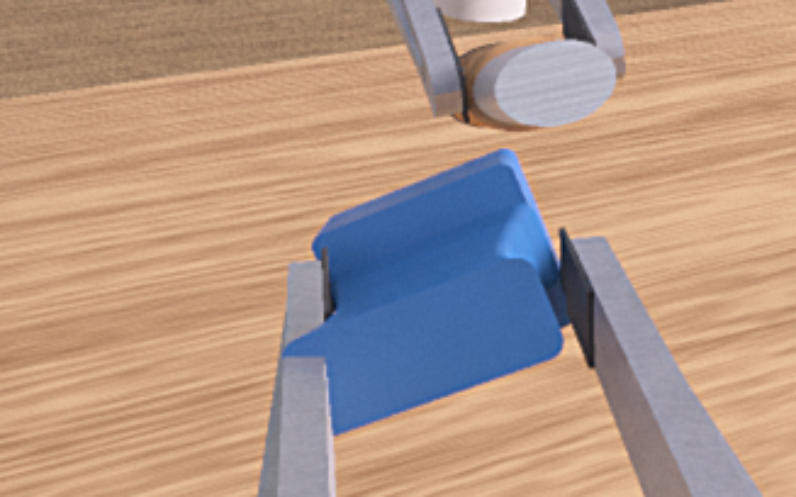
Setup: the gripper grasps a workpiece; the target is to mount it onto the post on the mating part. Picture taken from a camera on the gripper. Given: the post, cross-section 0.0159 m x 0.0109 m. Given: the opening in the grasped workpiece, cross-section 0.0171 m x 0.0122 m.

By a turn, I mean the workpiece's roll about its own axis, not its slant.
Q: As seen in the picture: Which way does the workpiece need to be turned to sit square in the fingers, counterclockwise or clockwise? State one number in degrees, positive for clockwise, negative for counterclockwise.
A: 18
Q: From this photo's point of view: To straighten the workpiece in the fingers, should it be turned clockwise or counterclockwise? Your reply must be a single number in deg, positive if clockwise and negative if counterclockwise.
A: 18
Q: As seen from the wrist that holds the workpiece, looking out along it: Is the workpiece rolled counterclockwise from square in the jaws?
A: yes
